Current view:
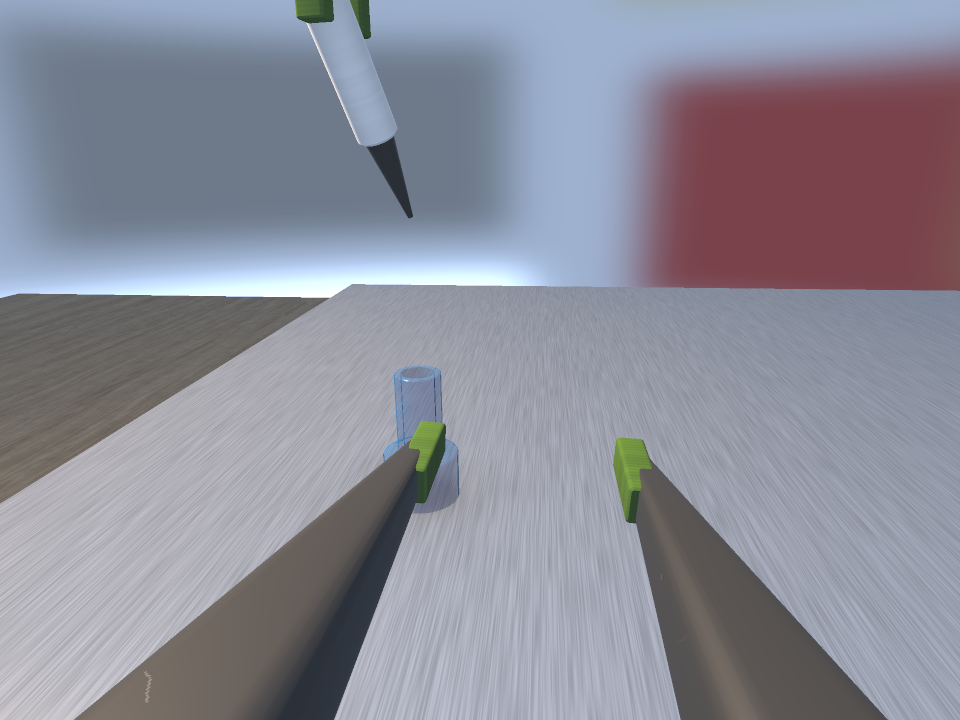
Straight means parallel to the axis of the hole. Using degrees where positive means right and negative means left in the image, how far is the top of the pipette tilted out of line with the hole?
-18°
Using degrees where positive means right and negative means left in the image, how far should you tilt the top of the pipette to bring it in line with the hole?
18°
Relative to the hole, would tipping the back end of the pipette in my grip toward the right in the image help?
Yes
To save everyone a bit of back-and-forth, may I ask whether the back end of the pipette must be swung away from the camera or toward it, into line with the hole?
Away
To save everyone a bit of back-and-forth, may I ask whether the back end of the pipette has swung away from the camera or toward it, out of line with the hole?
Toward
